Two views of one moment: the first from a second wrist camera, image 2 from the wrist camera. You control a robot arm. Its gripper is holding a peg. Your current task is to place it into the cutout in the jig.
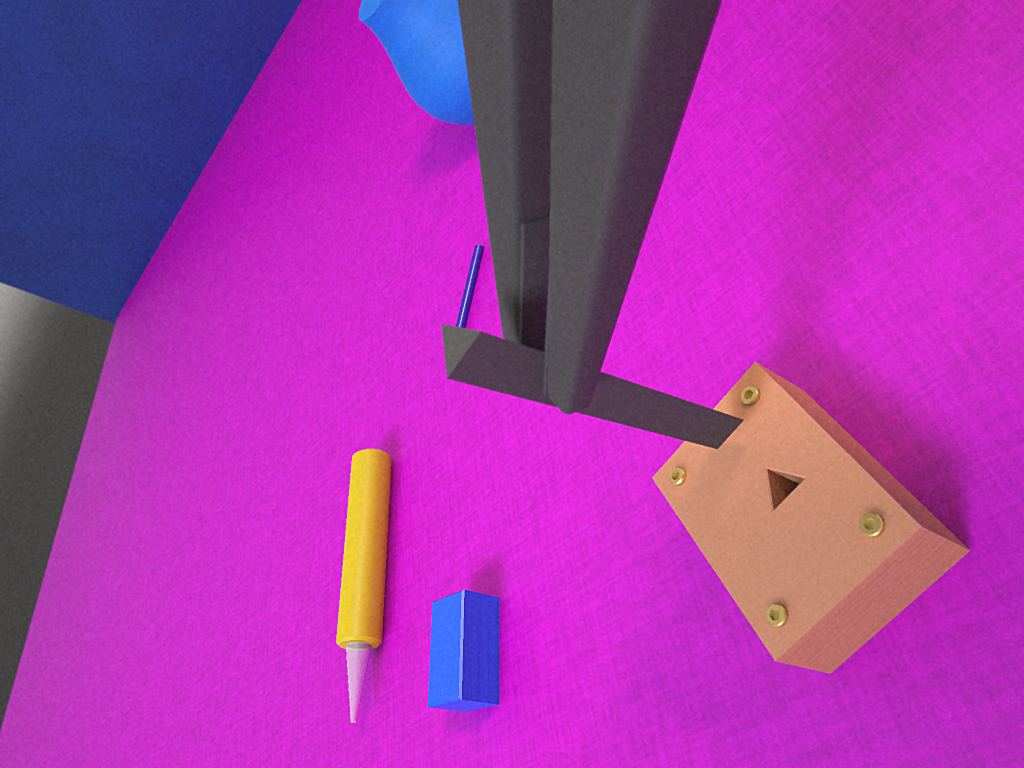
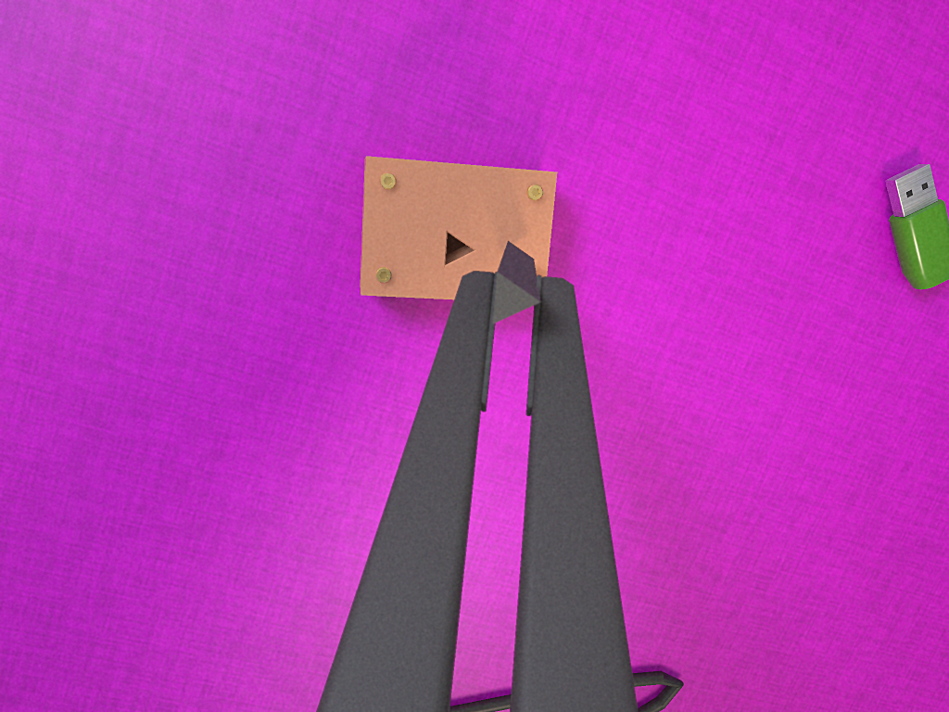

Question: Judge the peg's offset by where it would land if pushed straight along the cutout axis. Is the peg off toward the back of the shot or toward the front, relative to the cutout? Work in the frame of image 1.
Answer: Toward the back
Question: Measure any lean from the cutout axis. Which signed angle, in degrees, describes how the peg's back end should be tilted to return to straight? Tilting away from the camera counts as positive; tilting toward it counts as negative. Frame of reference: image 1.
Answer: +13°
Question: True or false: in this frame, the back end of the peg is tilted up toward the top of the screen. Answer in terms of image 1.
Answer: False
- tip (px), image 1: (723, 426)
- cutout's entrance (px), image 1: (780, 485)
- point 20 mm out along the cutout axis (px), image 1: (716, 455)
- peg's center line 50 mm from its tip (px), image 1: (568, 379)
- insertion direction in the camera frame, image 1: [0.76, 0.33, 0.55]
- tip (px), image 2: (515, 257)
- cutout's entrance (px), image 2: (455, 249)
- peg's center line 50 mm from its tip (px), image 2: (512, 280)
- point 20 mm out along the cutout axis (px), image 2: (468, 257)
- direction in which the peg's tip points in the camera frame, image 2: [0.07, -0.22, 0.97]
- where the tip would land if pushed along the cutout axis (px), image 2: (510, 254)
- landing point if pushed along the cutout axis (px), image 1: (741, 436)
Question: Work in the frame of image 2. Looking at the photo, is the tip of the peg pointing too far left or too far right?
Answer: It's pointing too far right.
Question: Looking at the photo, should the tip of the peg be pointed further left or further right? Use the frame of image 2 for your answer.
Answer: It should be pointed further left.
